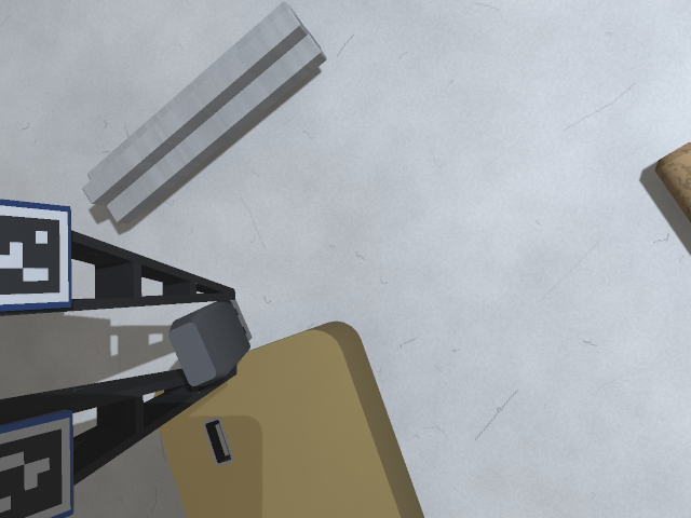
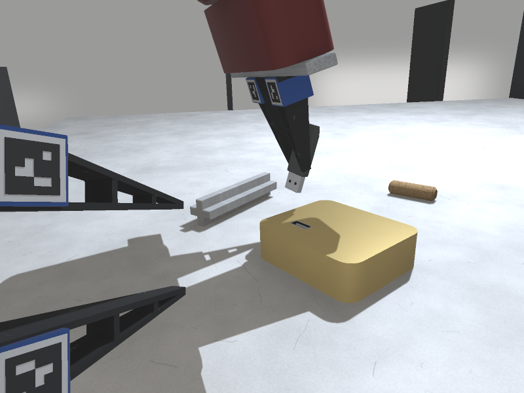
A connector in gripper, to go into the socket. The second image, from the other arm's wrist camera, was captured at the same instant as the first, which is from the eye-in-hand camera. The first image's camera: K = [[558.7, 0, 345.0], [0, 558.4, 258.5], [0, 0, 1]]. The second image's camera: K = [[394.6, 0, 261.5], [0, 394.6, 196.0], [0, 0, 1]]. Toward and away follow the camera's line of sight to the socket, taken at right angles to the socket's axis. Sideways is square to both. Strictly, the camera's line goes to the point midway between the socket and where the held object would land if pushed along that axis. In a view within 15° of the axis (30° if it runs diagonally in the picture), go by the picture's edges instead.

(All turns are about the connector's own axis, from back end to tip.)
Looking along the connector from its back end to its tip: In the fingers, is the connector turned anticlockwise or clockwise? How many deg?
22 degrees anticlockwise
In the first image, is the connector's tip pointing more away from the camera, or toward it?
Away
